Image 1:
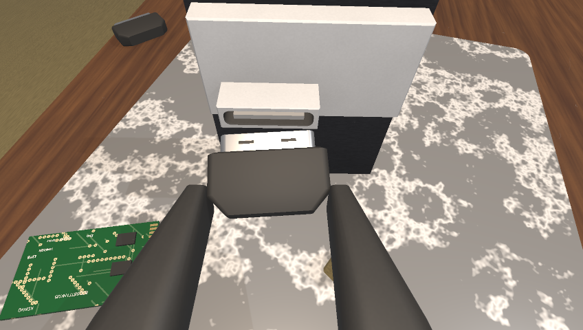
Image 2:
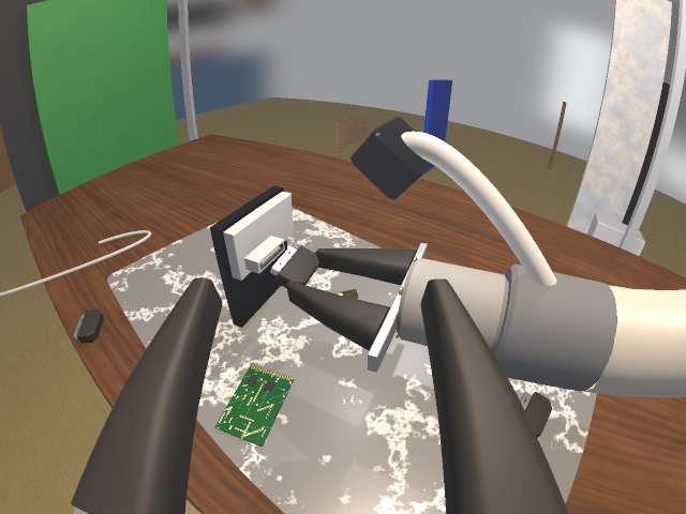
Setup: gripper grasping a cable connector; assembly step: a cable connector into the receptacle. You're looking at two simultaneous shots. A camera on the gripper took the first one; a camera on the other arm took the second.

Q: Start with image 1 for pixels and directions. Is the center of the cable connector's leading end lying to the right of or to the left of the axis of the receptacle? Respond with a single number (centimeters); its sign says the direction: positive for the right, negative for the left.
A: 0.00
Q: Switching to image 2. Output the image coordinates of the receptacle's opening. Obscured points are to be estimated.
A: (272, 256)
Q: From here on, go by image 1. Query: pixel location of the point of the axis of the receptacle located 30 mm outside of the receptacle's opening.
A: (264, 191)
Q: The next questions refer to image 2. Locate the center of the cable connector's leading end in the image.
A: (280, 258)
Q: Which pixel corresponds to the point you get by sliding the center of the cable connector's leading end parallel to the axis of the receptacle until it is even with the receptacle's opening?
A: (272, 256)
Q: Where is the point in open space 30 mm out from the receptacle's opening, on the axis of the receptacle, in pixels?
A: (305, 266)
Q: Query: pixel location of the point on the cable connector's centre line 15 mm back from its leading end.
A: (297, 268)
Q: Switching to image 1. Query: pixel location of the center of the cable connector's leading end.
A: (267, 135)
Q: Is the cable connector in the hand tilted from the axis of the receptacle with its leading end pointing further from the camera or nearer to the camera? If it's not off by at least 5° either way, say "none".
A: nearer
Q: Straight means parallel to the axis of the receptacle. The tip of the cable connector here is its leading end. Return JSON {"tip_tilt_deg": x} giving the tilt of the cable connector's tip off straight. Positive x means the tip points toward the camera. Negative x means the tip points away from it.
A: {"tip_tilt_deg": 19}
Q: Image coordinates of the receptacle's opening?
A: (268, 118)
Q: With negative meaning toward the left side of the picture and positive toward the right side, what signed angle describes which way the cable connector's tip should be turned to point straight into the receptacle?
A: +6°
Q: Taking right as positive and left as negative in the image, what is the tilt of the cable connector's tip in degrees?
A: -6°
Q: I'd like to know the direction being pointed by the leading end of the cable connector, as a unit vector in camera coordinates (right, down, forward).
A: [-0.06, -0.95, 0.30]
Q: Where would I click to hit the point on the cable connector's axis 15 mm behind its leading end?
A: (269, 178)
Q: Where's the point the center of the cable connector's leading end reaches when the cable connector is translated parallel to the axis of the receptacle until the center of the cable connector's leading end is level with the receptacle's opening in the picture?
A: (268, 118)
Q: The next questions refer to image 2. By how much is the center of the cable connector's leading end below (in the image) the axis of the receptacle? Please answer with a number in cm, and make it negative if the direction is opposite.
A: 0.00
